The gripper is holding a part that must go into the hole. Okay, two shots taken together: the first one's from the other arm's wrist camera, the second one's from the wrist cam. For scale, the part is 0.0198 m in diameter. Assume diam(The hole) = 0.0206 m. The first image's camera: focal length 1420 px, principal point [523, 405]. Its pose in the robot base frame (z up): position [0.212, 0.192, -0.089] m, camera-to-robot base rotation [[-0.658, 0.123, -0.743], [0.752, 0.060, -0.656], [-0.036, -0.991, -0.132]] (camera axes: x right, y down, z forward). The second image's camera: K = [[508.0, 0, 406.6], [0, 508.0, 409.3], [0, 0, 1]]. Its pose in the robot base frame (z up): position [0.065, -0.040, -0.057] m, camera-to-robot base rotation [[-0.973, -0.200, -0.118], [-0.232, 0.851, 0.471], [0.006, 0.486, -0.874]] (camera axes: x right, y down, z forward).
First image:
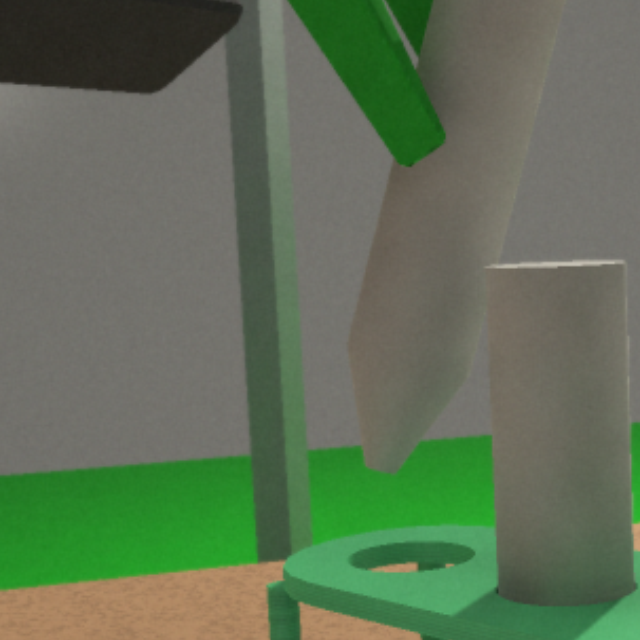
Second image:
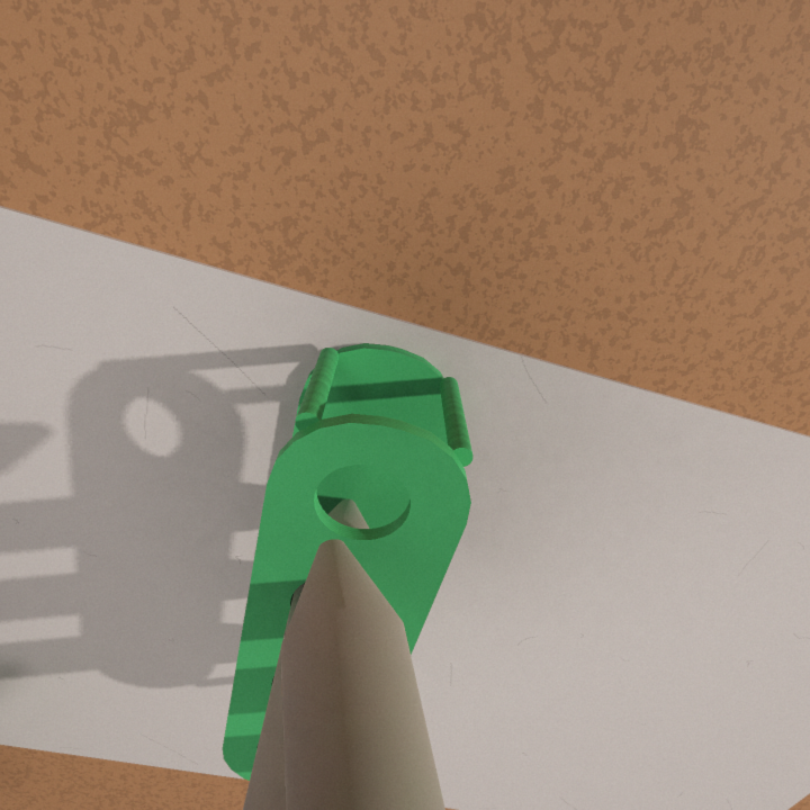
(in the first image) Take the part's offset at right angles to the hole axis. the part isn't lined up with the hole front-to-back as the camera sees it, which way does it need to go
back, away from the camera
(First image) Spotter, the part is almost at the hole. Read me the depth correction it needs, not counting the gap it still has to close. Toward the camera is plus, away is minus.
-2.7 mm
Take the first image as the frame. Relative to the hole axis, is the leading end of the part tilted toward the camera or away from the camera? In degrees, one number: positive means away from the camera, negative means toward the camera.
-4
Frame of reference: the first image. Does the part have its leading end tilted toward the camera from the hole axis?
yes
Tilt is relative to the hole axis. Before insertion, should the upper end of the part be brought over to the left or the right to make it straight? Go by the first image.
left
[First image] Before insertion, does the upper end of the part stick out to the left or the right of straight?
right
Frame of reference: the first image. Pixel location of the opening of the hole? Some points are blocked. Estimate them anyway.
[411, 556]
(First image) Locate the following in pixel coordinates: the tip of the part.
[380, 469]
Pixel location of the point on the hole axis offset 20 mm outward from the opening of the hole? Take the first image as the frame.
[405, 433]
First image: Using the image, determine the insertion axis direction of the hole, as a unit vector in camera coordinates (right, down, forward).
[0.04, 0.99, 0.13]
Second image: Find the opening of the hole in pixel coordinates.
[362, 504]
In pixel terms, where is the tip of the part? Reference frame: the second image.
[331, 547]
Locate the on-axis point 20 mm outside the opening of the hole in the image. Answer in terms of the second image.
[354, 576]
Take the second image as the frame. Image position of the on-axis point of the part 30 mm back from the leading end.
[355, 724]
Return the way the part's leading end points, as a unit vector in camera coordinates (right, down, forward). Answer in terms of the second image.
[-0.22, -0.64, 0.73]
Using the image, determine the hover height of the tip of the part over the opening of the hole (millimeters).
14.8 mm
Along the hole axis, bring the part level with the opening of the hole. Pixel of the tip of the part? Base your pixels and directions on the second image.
[340, 496]
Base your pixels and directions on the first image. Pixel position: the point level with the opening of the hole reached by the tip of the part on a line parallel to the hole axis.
[385, 561]
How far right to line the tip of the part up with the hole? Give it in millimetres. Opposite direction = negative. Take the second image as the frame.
+4.8
